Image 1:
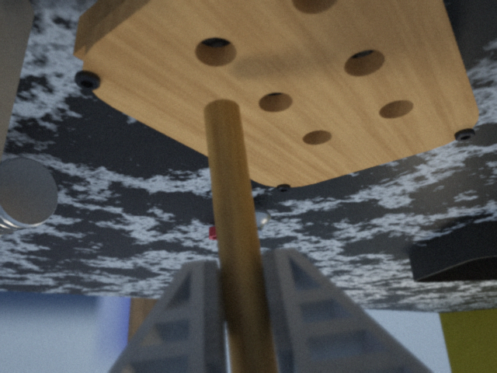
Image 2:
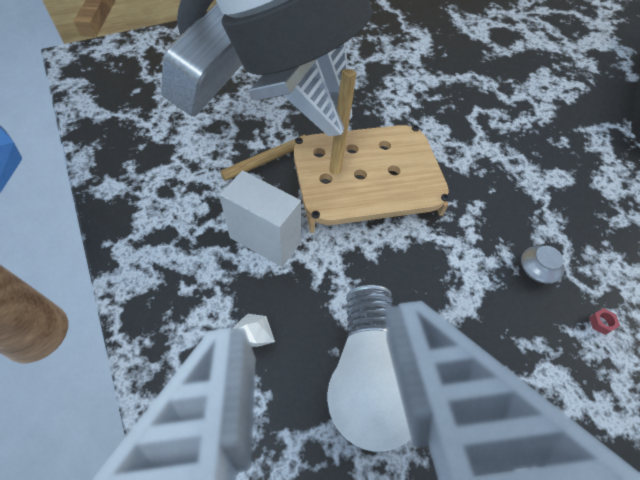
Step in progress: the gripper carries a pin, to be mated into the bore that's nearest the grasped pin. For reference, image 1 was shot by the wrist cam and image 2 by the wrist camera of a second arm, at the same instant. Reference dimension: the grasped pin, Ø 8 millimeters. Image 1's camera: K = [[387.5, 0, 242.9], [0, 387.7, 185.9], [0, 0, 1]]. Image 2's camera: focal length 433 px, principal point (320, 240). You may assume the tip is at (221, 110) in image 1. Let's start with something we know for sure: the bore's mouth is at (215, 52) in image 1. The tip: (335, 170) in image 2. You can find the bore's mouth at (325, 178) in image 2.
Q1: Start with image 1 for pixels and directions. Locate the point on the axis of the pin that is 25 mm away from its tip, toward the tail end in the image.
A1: (235, 216)
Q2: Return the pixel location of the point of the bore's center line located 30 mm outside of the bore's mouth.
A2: (216, 178)
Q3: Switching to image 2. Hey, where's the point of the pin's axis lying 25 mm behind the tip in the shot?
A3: (339, 140)
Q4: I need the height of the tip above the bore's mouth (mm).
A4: 11 mm
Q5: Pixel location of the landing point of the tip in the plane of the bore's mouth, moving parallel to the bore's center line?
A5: (334, 181)
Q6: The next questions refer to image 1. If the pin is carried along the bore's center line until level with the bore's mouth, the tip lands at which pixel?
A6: (221, 70)
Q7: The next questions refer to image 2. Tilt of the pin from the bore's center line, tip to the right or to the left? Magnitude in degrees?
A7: Left, 1°
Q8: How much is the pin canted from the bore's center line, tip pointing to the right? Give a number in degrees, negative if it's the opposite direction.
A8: -1
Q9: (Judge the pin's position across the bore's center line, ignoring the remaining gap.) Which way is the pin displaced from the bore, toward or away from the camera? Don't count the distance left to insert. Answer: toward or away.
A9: toward
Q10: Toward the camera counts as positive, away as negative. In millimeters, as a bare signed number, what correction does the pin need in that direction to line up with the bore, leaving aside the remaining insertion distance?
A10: -1
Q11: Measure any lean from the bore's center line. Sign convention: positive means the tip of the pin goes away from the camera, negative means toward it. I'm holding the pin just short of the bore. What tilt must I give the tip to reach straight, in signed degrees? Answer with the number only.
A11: 5
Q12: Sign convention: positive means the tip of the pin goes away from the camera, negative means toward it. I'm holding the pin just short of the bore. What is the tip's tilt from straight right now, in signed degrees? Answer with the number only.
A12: -5
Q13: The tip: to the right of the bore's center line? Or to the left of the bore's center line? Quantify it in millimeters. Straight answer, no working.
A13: Right, 6 mm
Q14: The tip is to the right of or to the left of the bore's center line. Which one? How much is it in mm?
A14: Right, 6 mm
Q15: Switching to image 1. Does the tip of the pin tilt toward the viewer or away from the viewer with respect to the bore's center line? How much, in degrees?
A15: Away, 1°
